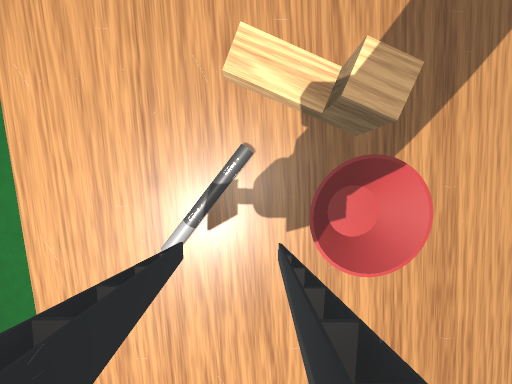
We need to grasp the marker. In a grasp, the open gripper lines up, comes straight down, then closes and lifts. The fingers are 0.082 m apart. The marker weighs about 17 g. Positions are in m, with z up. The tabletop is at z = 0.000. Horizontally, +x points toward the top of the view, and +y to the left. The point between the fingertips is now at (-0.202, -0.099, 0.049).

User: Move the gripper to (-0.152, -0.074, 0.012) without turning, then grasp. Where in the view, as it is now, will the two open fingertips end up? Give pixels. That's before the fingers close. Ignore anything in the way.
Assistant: (170, 189) and (249, 190)

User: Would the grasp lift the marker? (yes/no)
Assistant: no
